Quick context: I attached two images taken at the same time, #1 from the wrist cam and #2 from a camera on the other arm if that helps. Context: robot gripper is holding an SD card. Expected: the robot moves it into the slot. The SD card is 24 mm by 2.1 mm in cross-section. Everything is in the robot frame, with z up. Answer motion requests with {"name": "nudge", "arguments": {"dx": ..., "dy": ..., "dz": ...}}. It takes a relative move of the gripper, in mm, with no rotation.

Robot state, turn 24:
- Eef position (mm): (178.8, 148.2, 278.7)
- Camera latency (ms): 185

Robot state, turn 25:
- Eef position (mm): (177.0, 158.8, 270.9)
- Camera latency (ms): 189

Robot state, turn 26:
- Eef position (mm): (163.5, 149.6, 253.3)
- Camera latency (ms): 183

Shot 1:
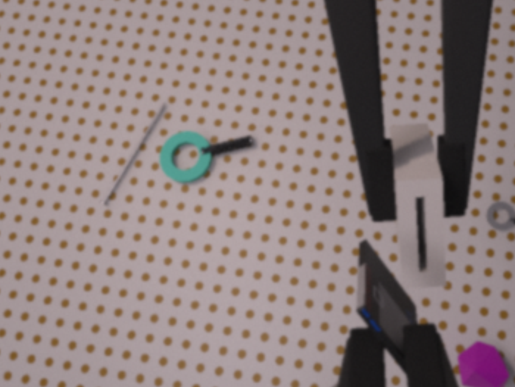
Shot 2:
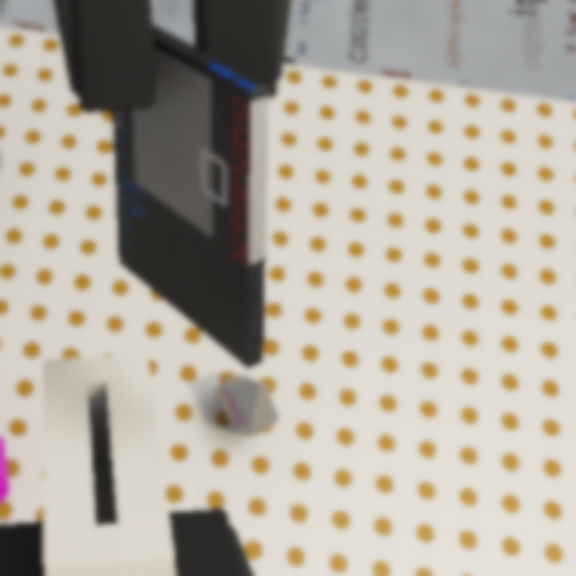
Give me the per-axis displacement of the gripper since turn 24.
(-15.3, 1.4, -25.4)
